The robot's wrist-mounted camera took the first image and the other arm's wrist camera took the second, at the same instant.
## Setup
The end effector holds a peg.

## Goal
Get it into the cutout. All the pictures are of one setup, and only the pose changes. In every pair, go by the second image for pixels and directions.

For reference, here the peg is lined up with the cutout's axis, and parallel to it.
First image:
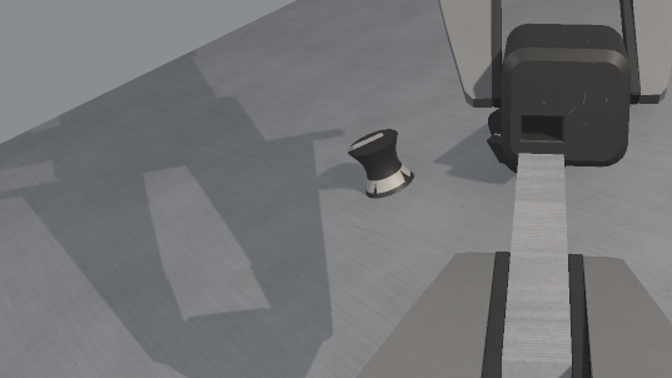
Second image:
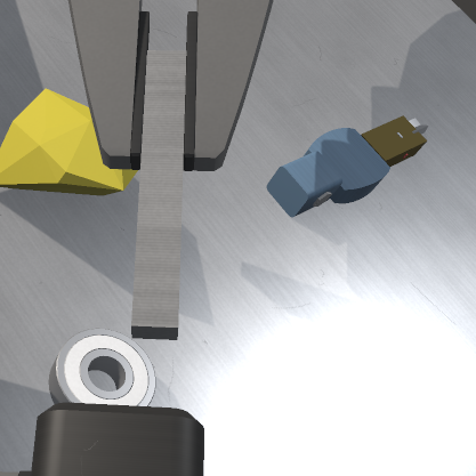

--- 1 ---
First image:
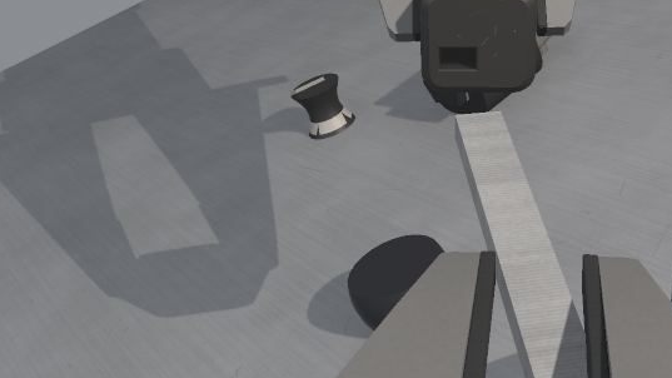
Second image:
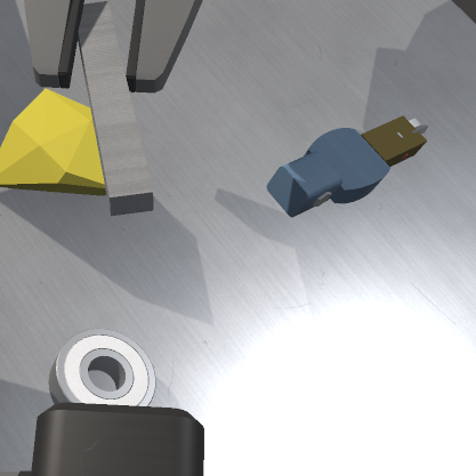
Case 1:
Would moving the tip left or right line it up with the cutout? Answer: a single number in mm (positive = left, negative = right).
-5
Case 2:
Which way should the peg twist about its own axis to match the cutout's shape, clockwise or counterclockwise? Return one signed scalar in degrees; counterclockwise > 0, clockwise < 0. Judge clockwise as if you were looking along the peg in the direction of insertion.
0
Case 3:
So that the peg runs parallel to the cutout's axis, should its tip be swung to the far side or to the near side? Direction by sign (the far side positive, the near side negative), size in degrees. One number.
11
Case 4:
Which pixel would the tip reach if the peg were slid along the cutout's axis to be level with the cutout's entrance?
(117, 430)
